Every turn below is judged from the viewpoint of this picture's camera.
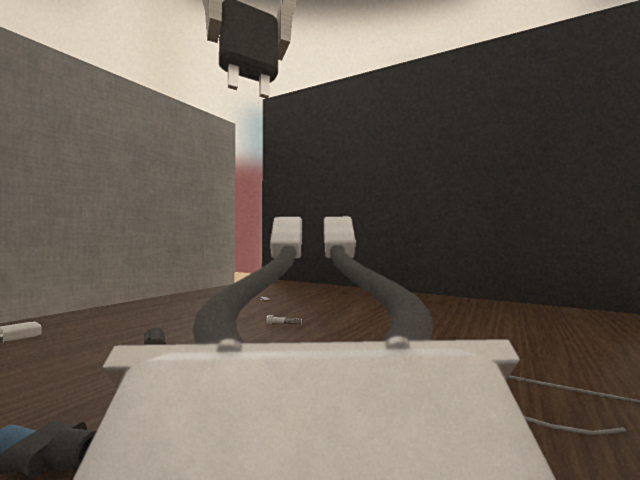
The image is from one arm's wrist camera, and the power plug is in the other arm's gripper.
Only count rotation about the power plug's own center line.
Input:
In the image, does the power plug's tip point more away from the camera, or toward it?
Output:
Toward
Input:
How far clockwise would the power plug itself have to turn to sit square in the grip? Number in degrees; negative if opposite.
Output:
-4
